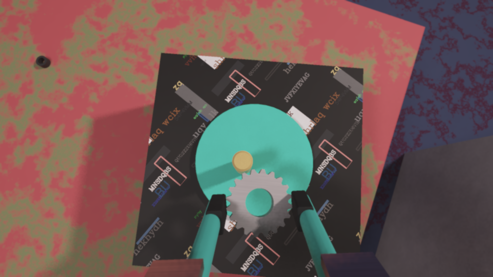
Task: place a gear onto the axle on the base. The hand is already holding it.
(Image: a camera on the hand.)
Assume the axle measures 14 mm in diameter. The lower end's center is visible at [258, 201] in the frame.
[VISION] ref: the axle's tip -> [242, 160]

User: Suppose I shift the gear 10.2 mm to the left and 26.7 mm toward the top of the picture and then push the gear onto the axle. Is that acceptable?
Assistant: No. Swing the gear's upper end 4° to the left, pivoting on its lower end. Then make that move, and push it straight on.
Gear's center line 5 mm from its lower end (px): [258, 202]
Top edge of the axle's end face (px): [242, 152]
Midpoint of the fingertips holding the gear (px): [258, 202]
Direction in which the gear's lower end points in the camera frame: [-0.07, 0.16, 0.99]

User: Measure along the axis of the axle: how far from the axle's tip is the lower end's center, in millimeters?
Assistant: Hard to tell from nearly end-on: about 0 to 13 mm. A look from the side would settle it.
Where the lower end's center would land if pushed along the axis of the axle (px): [258, 201]
